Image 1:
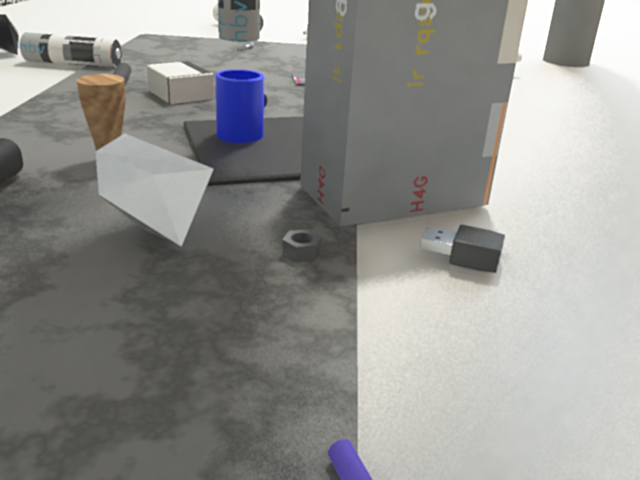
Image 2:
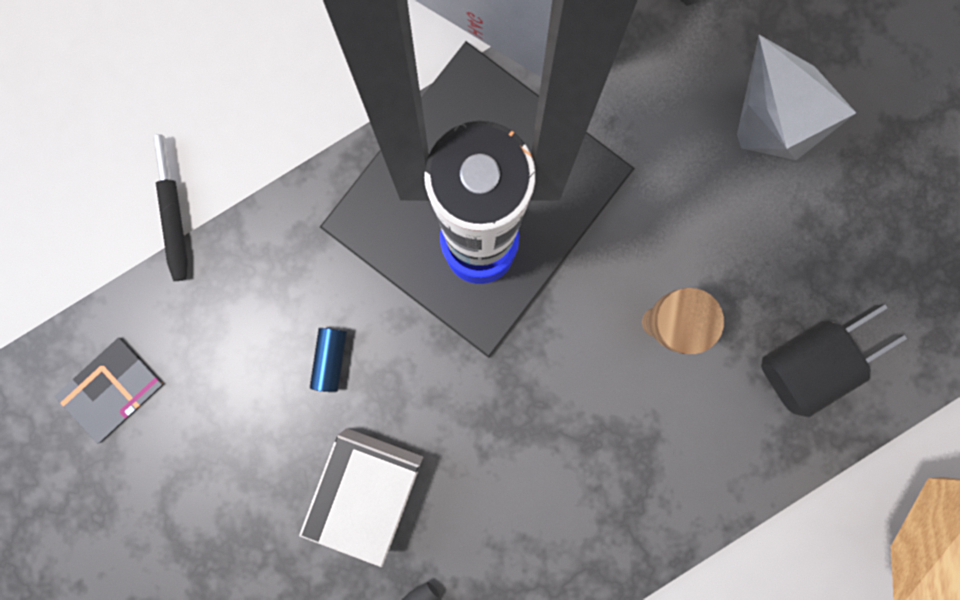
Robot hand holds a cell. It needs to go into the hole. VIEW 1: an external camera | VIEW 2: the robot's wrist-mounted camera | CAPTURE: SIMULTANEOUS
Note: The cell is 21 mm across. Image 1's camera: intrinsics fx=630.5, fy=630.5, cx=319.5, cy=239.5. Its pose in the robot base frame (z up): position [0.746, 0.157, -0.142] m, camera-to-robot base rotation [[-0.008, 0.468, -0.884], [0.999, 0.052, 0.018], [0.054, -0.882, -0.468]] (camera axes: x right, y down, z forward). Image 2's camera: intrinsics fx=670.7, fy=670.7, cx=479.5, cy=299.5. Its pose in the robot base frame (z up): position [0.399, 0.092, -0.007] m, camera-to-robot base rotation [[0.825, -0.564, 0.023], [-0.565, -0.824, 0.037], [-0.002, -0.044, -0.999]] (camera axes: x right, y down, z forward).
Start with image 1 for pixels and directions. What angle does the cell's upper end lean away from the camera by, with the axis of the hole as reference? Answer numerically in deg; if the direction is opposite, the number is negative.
-0.1
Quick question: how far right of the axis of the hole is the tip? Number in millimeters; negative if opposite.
0
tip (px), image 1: (239, 38)
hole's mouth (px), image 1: (239, 74)
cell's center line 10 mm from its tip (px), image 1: (239, 17)
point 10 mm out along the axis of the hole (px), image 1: (239, 55)
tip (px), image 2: (479, 229)
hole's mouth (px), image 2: (479, 237)
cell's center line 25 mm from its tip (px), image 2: (479, 215)
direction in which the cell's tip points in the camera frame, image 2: [0.00, 0.04, 1.00]
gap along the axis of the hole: 19 mm
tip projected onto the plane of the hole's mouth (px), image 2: (480, 238)
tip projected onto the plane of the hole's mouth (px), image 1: (239, 74)
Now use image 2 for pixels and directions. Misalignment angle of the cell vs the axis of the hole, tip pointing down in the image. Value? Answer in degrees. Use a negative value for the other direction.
0.0
